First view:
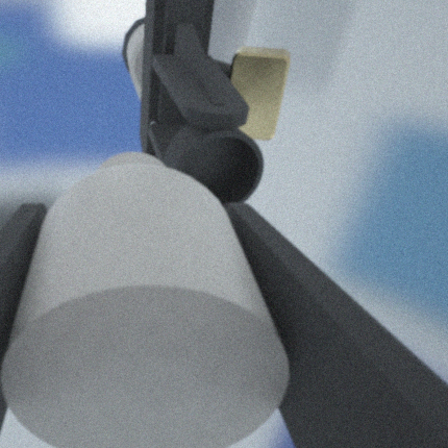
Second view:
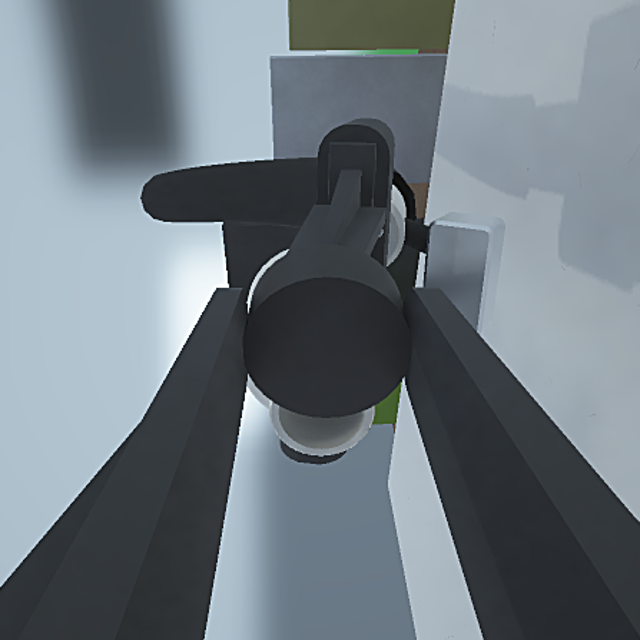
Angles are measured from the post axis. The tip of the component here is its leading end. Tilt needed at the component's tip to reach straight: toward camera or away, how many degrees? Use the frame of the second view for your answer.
Away, 9°
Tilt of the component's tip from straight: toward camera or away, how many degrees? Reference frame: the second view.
Toward, 9°
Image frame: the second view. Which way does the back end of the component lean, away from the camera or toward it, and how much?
Away from the camera, 9 degrees.
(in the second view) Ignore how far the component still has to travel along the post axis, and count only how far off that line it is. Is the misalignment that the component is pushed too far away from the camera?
No
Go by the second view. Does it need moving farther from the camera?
Yes.
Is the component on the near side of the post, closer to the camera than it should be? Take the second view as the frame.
Yes
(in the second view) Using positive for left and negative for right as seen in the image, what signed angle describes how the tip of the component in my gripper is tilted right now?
-3°
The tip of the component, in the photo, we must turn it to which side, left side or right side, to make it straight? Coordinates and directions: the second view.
left
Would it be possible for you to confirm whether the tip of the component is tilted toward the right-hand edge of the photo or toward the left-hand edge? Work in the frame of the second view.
It is tilted toward the right-hand edge.
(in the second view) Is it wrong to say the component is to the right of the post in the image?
No
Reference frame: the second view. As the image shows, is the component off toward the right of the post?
Yes
